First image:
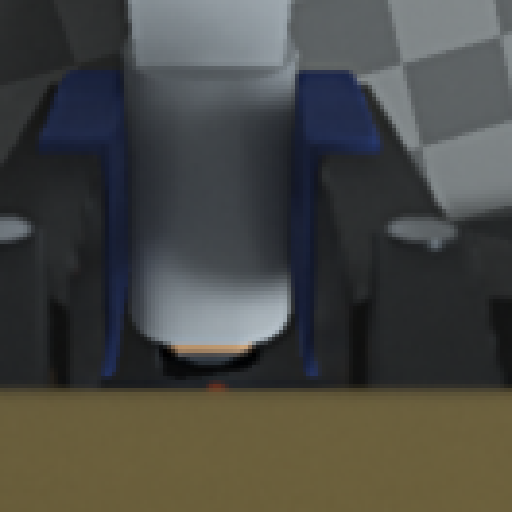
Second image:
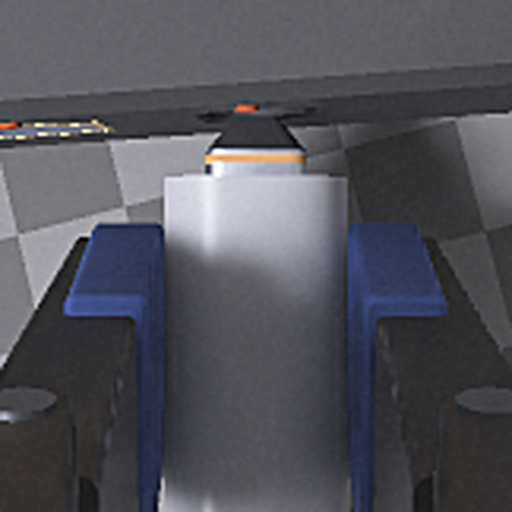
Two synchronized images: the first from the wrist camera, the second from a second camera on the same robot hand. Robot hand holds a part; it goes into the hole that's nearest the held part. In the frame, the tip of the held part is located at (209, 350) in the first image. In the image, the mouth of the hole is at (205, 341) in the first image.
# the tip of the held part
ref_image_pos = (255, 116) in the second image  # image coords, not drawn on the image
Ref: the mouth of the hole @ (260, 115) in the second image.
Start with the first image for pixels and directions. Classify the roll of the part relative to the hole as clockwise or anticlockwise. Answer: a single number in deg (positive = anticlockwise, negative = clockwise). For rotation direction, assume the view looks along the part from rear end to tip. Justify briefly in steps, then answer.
Across its tip, its midline runs from (191, 350) to (226, 350)
Matched to the hole, that would run from (192, 352) to (226, 349)
So it's rolled about 8° clockwise
Answer: -8
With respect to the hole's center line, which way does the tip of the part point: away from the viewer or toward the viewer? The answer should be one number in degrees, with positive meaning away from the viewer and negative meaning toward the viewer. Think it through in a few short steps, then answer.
Tip at (209, 350)
30 mm back along its center line: (209, 103)
If it were straight, that would be at (191, 105)
The difference has a component of 1.2 px away from the viewer
At about 5.33 px/mm, that's 1.2 / 5.33 = 0.2 mm
Its rear end leans asin(0.2 / 30) = 0° that way
Answer: 0
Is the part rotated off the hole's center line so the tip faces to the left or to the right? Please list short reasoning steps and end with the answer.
Tip at (209, 350)
30 mm back along its center line: (209, 103)
If it were straight, that would be at (191, 105)
The difference has a component of 18.2 px to the right
At about 10.36 px/mm, that's 18.2 / 10.36 = 1.8 mm
Its rear end leans asin(1.8 / 30) = 3° that way, so its tip points to the left
Answer: left
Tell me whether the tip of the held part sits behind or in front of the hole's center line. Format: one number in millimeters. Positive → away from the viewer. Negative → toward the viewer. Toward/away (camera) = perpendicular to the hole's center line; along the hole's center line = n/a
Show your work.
The first image: tip at (209, 350), hole at (205, 341)
The second image: tip at (255, 116), hole at (260, 115)
Let g be the gap along the axis, d the offset away from the first image's camera, and s the offset to the right in the first image
s ≈ 0.3 mm
In the first image it looks -1.0 mm out along the axis: 0.77 g + 0.63 d = -1.0
In the second image it looks 0.1 mm out along the axis: 0.99 g + 0.1 d = 0.1
Solving: g = 0.3 mm, d = -2.0 mm
Answer: -2.0
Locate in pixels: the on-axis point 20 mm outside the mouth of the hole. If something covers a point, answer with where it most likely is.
(194, 184)
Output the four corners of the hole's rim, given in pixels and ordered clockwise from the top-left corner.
(153, 317), (245, 305), (260, 366), (163, 379)
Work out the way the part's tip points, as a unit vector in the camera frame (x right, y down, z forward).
[0.00, 0.89, 0.45]
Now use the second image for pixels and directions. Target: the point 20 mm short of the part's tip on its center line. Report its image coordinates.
(255, 340)
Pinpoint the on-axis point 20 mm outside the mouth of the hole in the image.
(273, 336)
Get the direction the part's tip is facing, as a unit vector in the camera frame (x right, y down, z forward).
[0.00, -1.00, 0.07]
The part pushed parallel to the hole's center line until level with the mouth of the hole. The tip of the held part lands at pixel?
(255, 113)
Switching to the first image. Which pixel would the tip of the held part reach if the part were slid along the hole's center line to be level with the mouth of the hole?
(209, 352)
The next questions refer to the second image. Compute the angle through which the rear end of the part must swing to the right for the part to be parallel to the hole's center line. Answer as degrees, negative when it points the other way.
3
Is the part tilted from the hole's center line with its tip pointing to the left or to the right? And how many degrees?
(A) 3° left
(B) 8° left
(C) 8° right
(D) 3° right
D
